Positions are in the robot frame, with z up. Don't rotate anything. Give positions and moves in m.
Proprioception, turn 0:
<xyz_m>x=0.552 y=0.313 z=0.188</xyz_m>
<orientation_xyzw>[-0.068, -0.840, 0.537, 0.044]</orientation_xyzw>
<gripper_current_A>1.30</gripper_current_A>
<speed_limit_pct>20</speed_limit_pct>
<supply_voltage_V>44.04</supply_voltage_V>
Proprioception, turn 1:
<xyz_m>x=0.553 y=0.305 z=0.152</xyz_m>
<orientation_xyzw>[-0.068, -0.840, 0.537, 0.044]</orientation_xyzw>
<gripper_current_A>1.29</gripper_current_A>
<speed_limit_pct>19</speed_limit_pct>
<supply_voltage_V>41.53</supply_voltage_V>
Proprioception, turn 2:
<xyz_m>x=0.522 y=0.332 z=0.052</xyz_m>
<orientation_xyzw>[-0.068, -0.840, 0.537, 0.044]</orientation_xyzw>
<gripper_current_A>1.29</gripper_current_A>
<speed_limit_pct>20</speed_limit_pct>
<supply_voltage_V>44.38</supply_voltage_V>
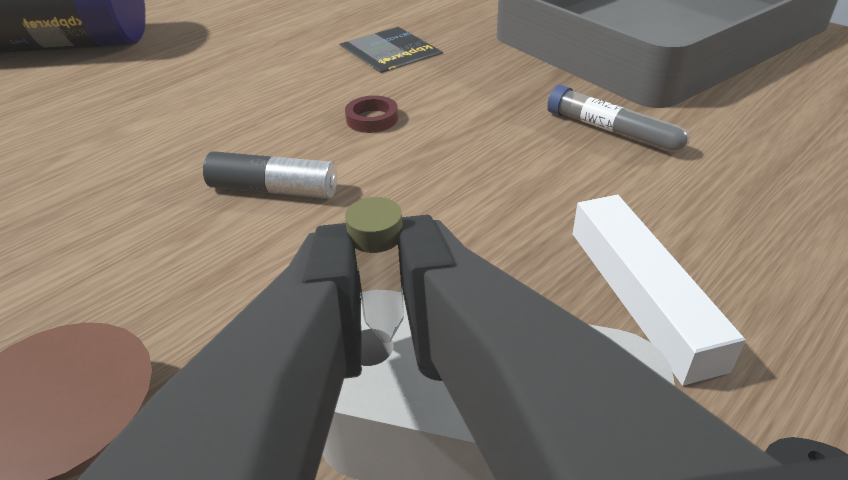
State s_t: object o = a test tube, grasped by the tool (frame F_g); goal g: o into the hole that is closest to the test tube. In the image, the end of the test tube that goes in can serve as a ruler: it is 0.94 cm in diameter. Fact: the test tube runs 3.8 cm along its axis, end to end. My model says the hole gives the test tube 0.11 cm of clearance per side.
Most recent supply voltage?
44.38 V

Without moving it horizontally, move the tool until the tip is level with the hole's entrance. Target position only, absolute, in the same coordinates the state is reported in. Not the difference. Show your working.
Now at x=0.522 y=0.332 z=0.052
Move by x=0.000 y=0.000 z=-0.002
x: 0.522 + 0.000 = 0.522
y: 0.332 + 0.000 = 0.332
z: 0.052 - 0.002 = 0.050
=> x=0.522 y=0.332 z=0.050

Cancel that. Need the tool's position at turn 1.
x=0.553 y=0.305 z=0.152
